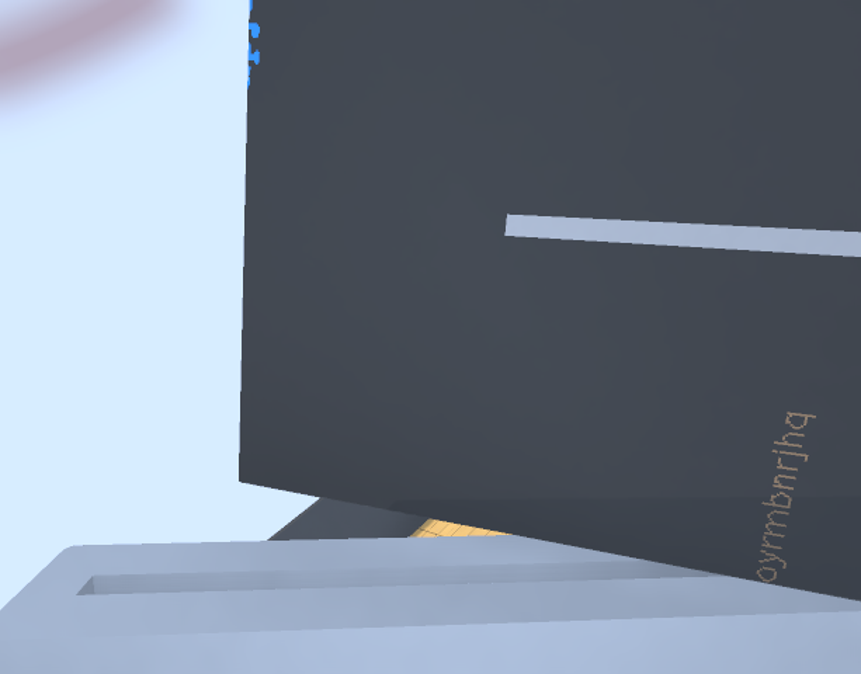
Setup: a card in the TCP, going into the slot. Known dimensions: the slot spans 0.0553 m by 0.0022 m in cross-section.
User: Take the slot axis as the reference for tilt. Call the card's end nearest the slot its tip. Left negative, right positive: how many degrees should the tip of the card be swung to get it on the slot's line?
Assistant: 3.4°

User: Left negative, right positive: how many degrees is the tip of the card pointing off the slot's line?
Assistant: -3.4°

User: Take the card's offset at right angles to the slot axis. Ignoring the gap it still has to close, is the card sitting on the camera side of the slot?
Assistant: No

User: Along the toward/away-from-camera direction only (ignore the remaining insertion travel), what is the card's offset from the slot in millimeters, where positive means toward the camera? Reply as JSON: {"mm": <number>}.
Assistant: {"mm": -2.9}

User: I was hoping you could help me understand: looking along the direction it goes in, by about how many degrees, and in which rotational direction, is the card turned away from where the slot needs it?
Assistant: 17.5° clockwise

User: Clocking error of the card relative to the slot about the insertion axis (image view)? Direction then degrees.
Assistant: CW 17.5 deg

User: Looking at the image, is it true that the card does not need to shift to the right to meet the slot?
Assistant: Yes

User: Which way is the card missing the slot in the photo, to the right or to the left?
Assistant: It's missing it to the right.

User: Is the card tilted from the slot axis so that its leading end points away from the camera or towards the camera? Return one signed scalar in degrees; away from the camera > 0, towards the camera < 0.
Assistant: -0.9

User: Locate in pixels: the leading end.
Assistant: [560, 542]

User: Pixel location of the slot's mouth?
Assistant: [473, 574]

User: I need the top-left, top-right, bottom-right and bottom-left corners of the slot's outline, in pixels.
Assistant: [95, 575], [815, 555], [840, 572], [78, 595]

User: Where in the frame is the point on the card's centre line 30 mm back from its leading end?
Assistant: [613, 126]

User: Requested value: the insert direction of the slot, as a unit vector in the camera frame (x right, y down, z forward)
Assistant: [-0.01, 0.99, 0.16]

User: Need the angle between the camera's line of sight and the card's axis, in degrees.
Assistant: 61.8 degrees

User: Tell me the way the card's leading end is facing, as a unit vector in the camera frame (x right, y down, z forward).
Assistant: [-0.07, 0.99, 0.15]

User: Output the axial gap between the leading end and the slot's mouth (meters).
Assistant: 0.0018 m

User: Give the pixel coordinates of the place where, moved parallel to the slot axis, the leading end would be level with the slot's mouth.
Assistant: [559, 564]

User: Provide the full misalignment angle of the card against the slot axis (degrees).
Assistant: 3.6 degrees
